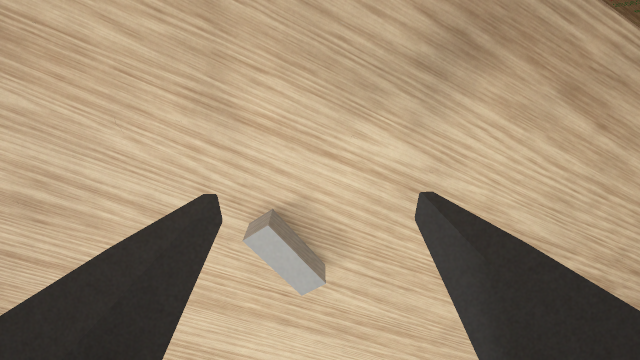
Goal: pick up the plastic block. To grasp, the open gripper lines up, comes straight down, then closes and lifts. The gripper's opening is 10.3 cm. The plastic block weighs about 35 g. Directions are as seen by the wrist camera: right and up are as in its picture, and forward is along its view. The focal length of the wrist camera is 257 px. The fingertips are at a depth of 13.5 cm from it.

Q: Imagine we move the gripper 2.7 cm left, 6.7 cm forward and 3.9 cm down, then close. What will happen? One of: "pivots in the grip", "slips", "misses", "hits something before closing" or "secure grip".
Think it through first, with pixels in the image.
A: Open fingertips: (219, 247) and (350, 246)
Their height above the table: 1.5 cm
Way in: clear.
The fingers overlap it by 0.7 cm from their tips.
Width at the pads: 3.7 cm
Once gripped, the pads press on it head-on.
Weight: about 35 g
Center of mass: (287, 253), 1.3 cm horizontally from the middle of where it's gripped
The pads can hold that.
Answer: secure grip

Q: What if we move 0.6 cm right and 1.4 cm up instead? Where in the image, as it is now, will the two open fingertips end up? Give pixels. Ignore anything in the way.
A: (230, 180) and (427, 178)

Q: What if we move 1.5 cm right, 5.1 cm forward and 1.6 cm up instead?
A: (268, 177) and (411, 176)

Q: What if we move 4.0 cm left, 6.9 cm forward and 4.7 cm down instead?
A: (203, 257) and (334, 256)

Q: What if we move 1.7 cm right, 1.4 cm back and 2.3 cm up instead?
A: (244, 161) and (463, 159)
